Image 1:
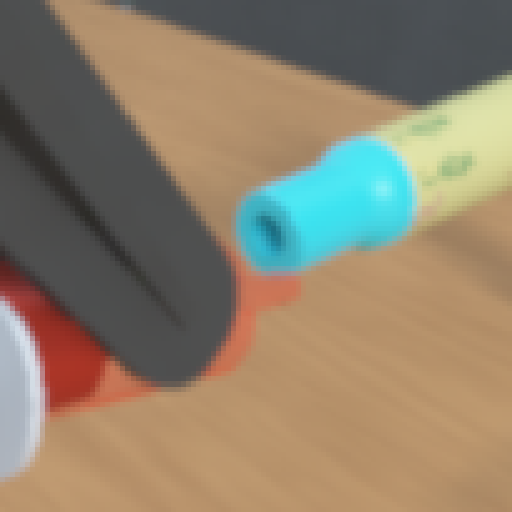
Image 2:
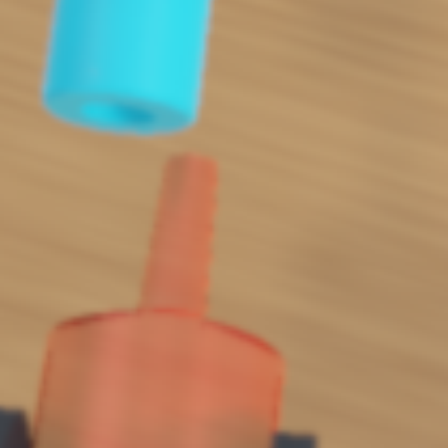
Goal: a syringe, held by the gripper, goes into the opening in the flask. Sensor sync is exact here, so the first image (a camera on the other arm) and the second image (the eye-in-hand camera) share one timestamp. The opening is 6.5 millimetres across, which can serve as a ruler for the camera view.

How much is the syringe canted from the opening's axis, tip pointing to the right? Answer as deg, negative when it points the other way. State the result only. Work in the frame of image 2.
1

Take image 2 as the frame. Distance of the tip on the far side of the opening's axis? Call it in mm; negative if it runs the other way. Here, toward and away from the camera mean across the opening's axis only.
5

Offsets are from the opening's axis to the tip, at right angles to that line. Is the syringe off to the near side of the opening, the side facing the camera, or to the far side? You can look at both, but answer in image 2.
far

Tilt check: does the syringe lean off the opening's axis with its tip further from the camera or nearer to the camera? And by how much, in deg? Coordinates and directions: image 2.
Further, 10°

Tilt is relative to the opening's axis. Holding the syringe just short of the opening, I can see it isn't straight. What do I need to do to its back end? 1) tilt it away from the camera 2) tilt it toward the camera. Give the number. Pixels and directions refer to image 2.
1
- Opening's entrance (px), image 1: (267, 235)
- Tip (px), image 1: (289, 285)
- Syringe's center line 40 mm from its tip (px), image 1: (80, 330)
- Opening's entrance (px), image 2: (118, 114)
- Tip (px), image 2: (192, 164)
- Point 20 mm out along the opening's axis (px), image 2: (88, 343)
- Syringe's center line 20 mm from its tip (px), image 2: (162, 380)
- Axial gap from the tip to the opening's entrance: 3 mm
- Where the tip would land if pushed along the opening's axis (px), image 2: (195, 136)
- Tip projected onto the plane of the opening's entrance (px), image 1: (301, 280)

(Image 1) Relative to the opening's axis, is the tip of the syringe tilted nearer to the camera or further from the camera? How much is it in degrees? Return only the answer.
Further, 5°

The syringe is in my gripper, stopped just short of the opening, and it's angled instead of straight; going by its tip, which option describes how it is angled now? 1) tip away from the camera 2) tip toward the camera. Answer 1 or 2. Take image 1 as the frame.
1
